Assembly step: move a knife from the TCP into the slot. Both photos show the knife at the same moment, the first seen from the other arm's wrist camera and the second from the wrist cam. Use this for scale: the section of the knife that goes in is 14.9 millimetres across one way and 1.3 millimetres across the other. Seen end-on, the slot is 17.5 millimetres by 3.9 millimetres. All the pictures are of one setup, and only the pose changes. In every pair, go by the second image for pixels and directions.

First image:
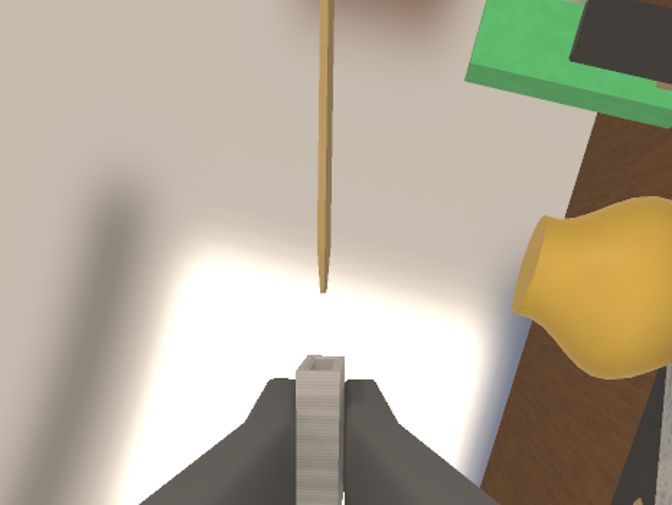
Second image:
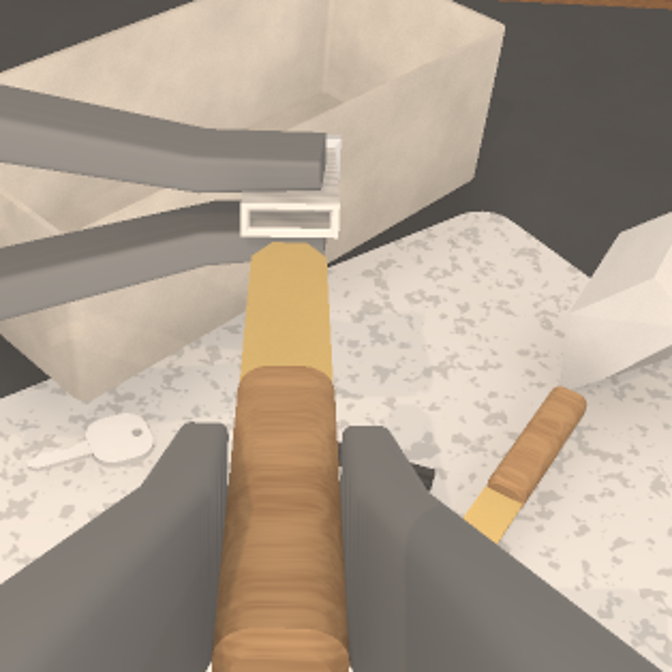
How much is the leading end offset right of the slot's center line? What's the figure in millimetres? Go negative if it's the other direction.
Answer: 0
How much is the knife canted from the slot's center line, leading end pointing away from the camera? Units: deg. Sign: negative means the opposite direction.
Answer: 0
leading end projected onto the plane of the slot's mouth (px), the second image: [289, 220]

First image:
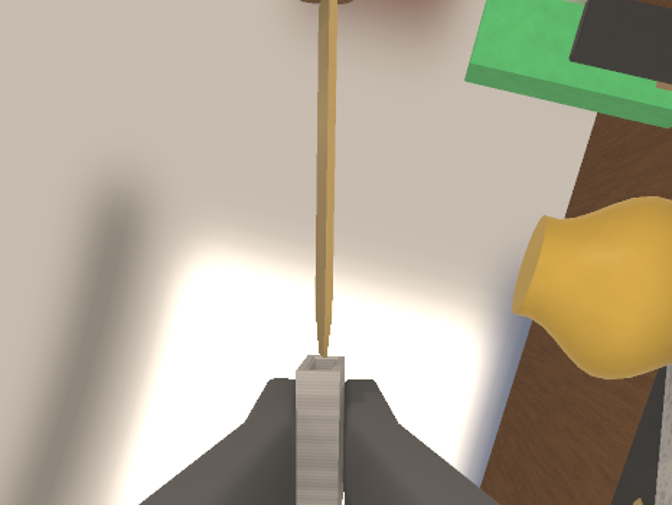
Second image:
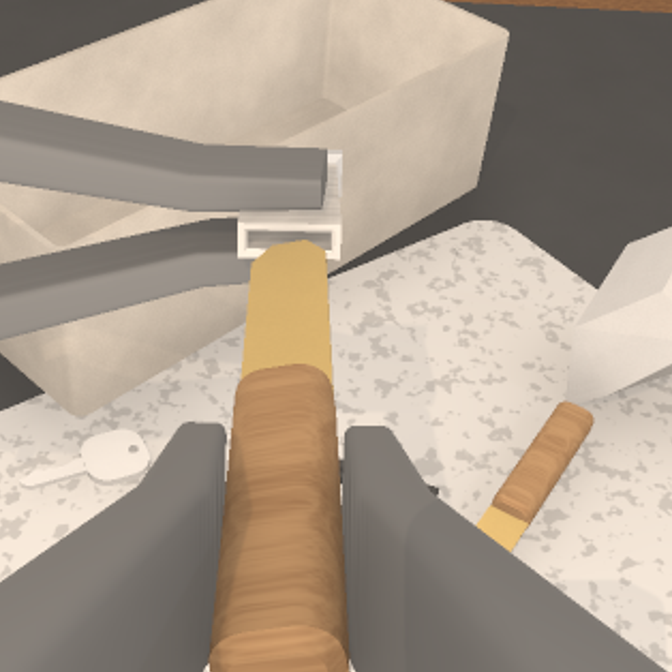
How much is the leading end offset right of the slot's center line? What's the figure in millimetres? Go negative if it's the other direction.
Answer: 0
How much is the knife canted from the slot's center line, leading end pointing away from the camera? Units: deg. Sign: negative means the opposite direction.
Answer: 0
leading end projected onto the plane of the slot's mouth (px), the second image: [289, 241]

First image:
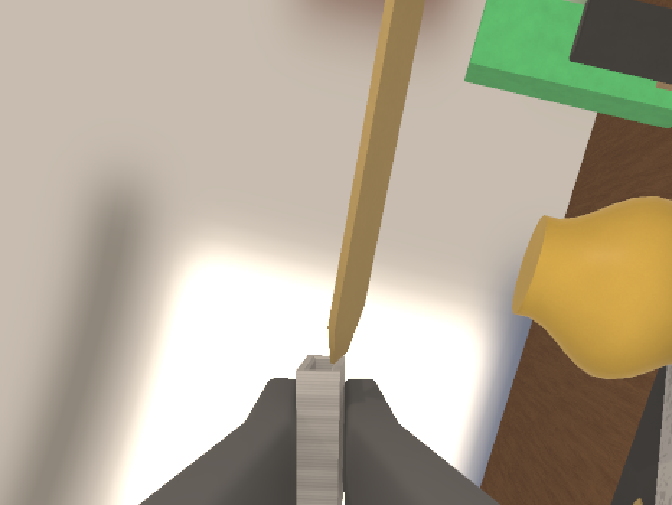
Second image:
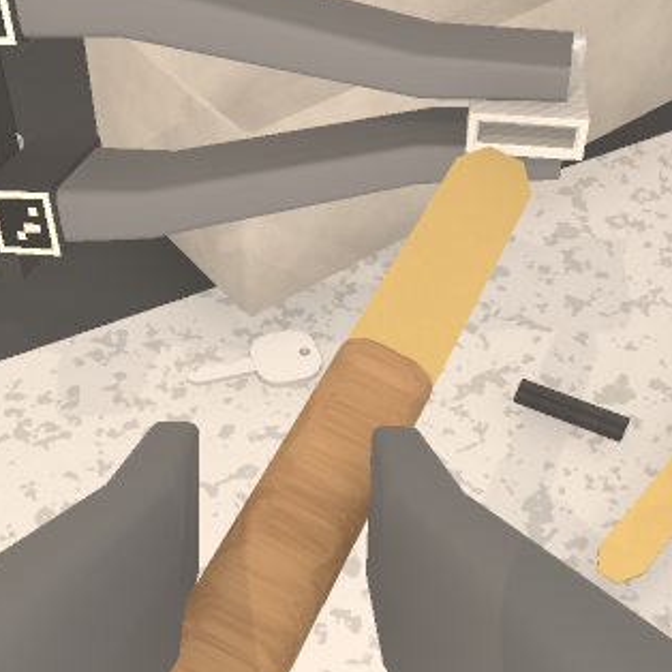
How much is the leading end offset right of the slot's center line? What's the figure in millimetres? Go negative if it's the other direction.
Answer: -4
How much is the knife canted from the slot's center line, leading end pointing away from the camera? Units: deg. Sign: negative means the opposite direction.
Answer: -7
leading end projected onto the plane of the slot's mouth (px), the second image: [505, 152]

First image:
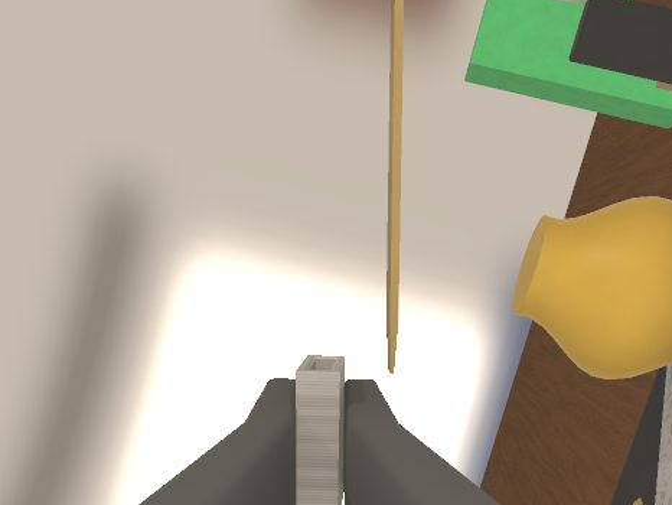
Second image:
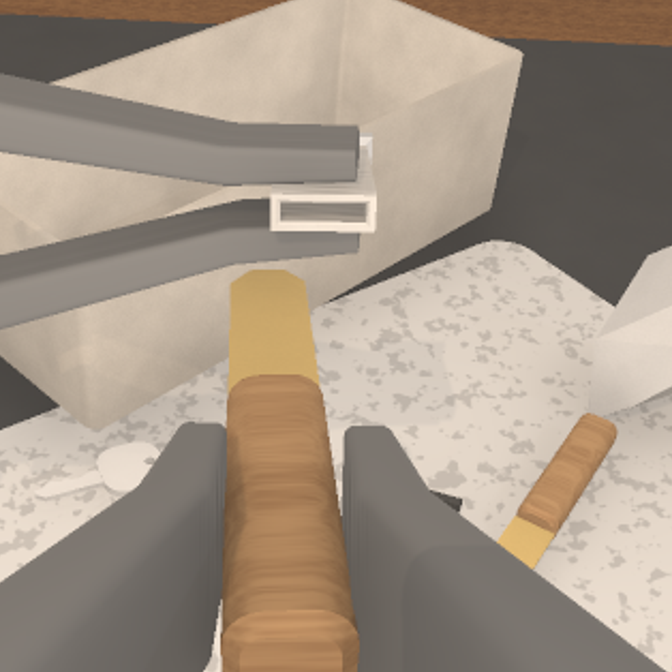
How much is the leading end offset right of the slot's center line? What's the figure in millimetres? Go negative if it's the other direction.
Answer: -11
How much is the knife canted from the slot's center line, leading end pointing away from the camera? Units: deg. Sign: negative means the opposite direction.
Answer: 1
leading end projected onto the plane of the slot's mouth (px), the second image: [266, 270]

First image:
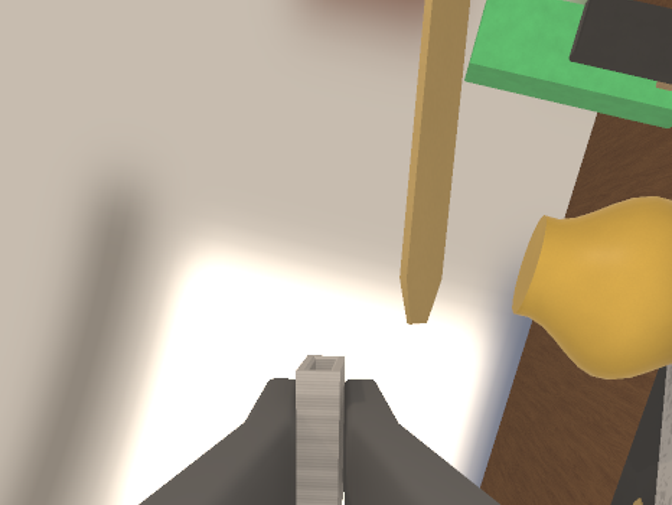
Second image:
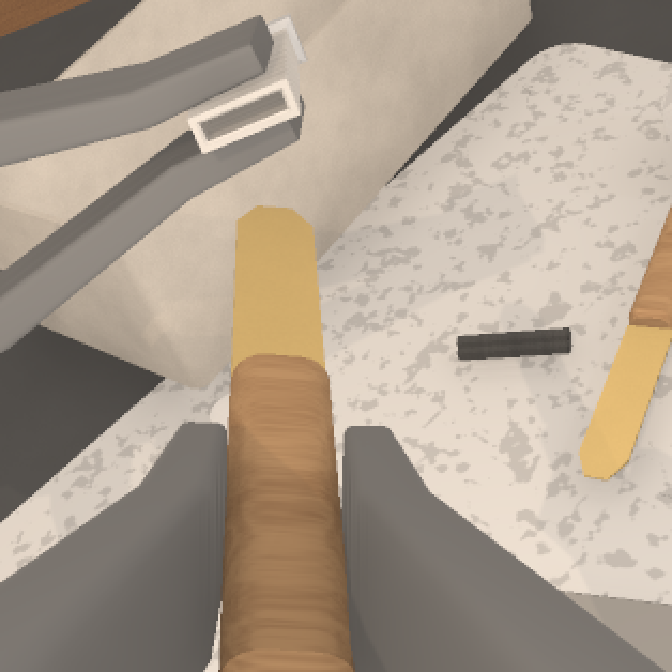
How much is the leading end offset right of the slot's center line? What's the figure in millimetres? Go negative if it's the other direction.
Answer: 7
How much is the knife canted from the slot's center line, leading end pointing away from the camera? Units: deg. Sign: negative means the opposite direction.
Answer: -3
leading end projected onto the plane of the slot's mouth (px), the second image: [274, 193]

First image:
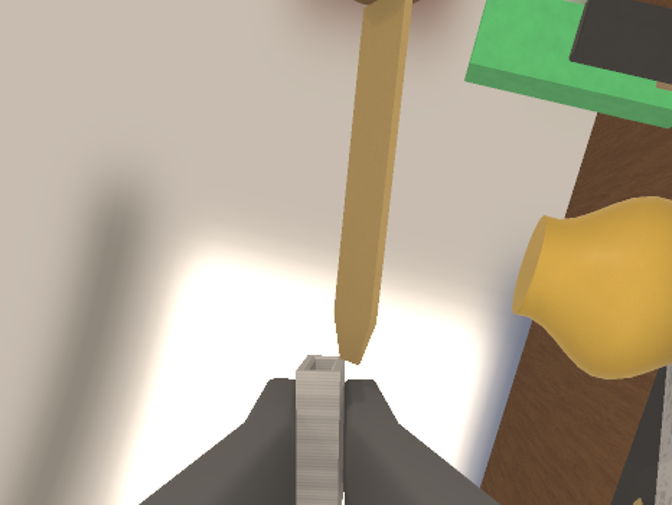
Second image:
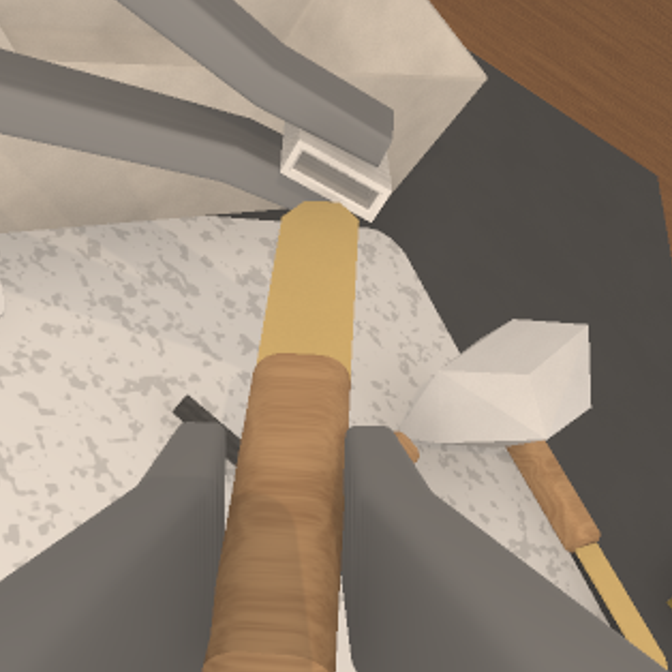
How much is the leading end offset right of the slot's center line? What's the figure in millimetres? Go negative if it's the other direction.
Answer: -3
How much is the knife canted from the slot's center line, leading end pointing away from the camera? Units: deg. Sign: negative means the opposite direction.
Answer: -4
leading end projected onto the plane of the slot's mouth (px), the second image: [322, 202]
